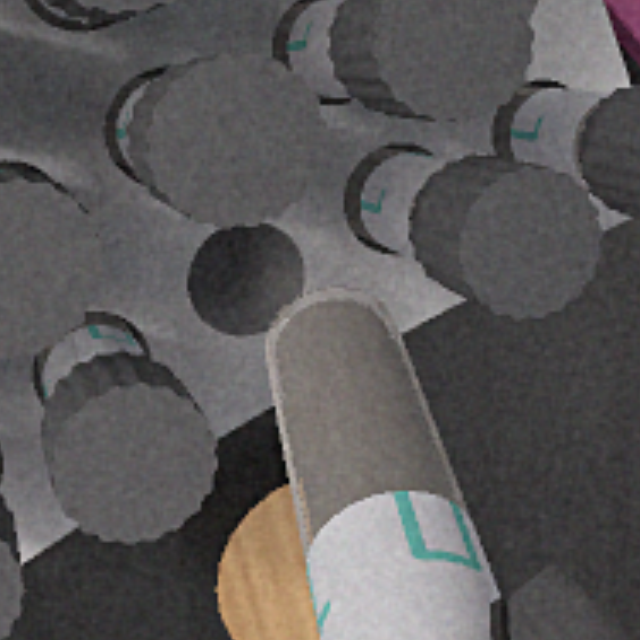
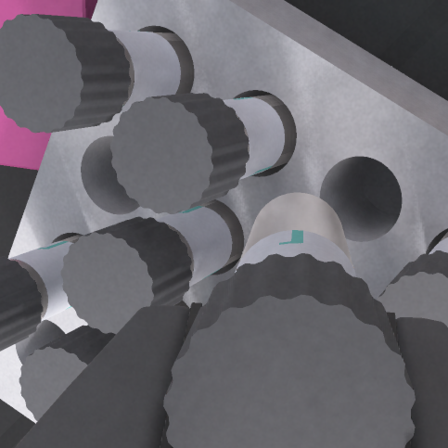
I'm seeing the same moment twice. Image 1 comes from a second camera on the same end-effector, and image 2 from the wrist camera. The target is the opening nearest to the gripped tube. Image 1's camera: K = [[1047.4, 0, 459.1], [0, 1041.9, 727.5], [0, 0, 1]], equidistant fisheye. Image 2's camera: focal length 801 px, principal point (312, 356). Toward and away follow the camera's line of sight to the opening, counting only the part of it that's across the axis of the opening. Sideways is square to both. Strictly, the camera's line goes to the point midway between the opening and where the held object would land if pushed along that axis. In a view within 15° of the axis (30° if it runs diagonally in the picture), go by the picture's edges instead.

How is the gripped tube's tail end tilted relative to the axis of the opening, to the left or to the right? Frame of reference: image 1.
Left

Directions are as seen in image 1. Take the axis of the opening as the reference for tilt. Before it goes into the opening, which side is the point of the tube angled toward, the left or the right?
It's angled toward the right.

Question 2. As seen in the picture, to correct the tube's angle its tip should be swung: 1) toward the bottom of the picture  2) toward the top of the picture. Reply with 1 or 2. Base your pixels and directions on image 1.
1

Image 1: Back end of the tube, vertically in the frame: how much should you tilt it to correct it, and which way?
16°, up
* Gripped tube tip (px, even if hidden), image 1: (330, 339)
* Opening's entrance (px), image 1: (247, 279)
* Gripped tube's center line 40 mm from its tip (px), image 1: (401, 588)
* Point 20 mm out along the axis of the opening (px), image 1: (285, 306)
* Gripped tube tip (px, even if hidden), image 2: (297, 238)
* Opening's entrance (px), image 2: (360, 199)
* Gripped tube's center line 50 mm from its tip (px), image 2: (293, 326)
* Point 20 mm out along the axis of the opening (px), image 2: (331, 217)
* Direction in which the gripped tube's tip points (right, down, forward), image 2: [-0.01, -0.32, 0.95]
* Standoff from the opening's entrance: 38.3 mm
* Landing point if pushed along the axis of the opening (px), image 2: (360, 199)
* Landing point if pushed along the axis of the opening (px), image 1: (247, 279)

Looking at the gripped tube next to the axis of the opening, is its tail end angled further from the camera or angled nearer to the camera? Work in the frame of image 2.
Nearer

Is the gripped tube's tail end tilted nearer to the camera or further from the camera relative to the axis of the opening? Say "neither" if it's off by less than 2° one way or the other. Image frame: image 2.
Nearer
